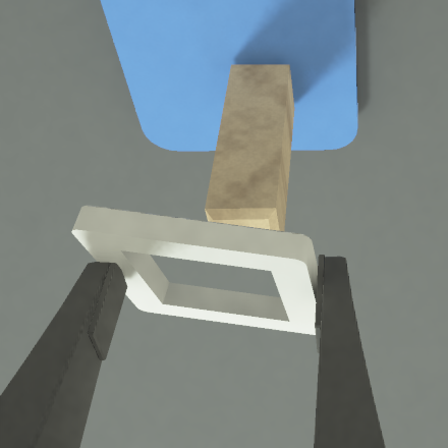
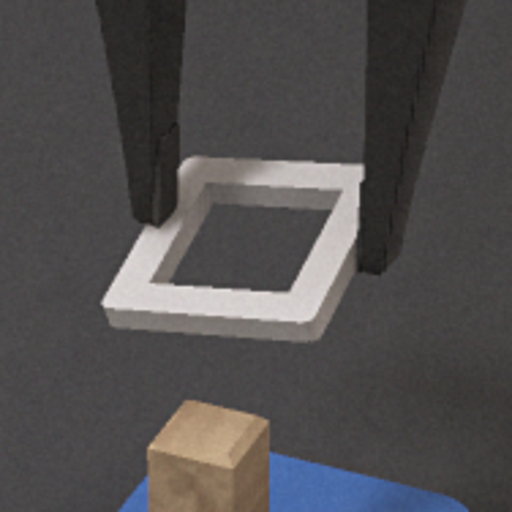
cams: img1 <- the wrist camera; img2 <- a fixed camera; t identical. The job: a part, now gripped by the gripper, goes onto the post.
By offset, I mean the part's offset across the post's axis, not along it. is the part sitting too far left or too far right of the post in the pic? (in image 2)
too far right

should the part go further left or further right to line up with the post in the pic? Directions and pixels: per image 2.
further left

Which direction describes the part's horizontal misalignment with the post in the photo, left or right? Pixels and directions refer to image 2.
Right

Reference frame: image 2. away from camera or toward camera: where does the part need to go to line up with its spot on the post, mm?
toward camera, 18 mm

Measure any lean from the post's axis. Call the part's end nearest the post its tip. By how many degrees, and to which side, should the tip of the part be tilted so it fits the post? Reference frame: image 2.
15° to the left

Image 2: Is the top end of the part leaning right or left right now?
Left

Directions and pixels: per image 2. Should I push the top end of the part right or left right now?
Right

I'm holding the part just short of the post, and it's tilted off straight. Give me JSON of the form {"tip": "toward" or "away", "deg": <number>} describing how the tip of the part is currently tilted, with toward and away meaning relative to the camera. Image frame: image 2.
{"tip": "away", "deg": 8}
